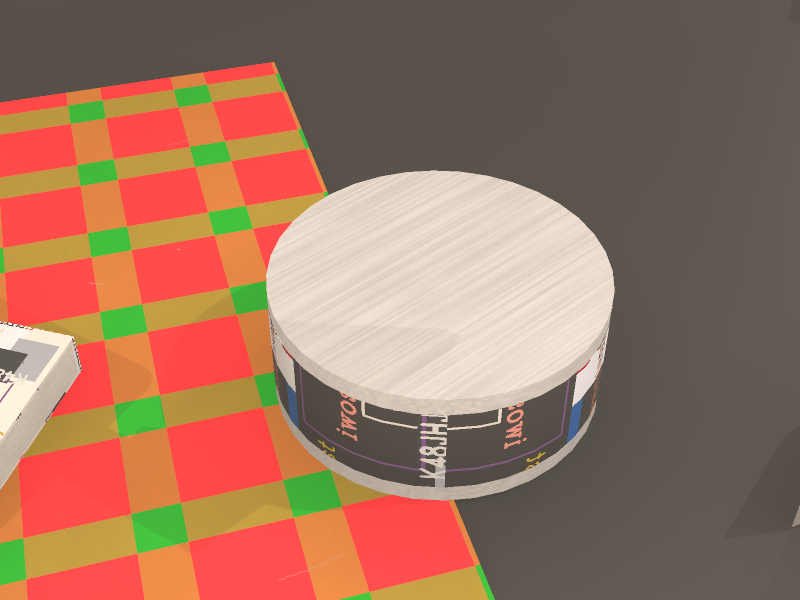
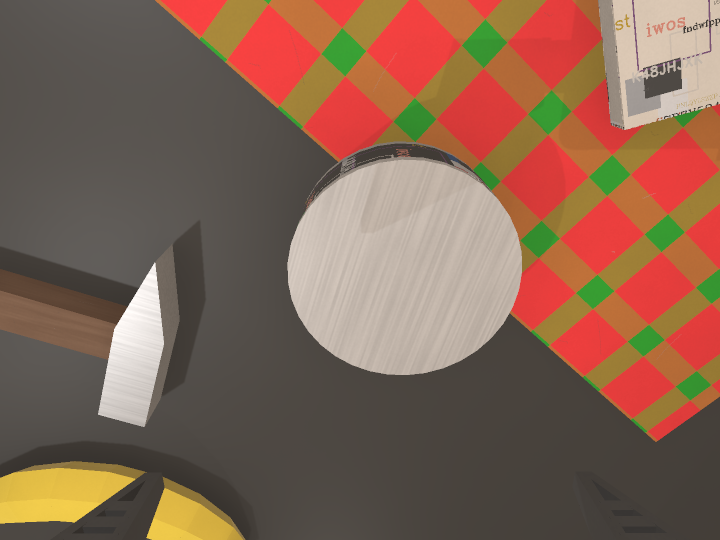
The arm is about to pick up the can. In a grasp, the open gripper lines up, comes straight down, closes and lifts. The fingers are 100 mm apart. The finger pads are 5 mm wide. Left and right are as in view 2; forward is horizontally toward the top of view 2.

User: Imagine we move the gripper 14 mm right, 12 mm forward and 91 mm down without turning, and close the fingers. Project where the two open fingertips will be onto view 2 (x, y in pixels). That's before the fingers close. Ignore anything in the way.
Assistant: (275, 282) and (532, 281)

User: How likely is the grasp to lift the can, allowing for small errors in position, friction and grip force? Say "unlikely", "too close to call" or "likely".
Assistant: likely
